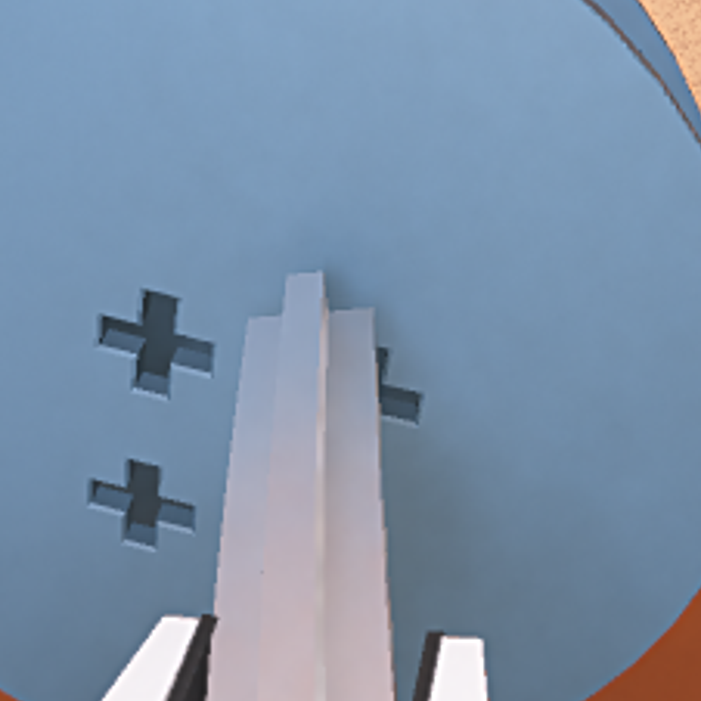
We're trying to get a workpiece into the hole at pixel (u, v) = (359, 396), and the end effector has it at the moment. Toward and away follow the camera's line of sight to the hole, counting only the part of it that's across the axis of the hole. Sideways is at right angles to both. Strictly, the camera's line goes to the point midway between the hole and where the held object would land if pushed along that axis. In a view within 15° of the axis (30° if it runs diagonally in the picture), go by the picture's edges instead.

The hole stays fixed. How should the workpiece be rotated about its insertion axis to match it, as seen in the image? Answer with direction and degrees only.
clockwise 16 degrees

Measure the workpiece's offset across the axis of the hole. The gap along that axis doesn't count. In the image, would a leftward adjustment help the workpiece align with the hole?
No

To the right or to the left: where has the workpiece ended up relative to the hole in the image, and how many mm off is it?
To the left, 11.7 mm

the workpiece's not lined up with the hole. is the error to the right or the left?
to the left

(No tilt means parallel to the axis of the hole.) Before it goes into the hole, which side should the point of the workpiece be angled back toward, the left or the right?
It should be angled back toward the right.

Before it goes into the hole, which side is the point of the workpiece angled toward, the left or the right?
It's angled toward the left.

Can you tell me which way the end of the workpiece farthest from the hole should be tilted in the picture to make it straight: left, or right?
Left

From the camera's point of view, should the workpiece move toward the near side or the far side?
Toward the far side.

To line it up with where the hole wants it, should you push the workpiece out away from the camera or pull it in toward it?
Push out

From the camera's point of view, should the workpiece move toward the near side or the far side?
Toward the far side.
